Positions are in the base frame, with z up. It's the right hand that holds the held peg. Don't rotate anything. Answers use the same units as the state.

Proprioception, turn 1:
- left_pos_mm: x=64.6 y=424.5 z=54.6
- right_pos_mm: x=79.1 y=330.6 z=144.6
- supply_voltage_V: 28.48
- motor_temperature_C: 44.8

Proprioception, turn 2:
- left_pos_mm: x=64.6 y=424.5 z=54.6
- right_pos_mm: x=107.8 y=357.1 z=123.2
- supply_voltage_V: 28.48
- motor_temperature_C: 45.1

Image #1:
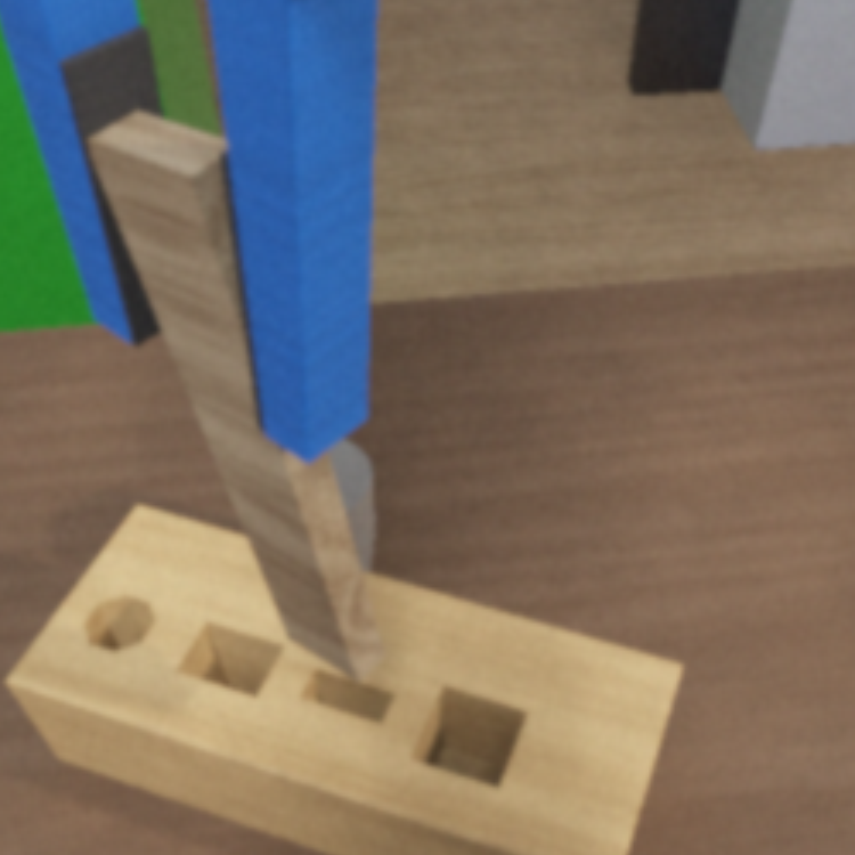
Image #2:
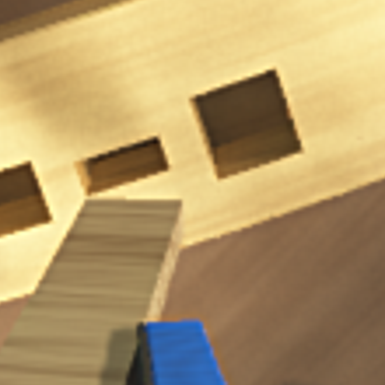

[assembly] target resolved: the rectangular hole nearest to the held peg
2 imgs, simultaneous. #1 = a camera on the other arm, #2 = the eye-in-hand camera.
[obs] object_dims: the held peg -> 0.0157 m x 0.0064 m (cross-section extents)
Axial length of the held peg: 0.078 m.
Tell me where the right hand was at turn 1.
x=79.1 y=330.6 z=144.6

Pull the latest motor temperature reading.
45.1 C
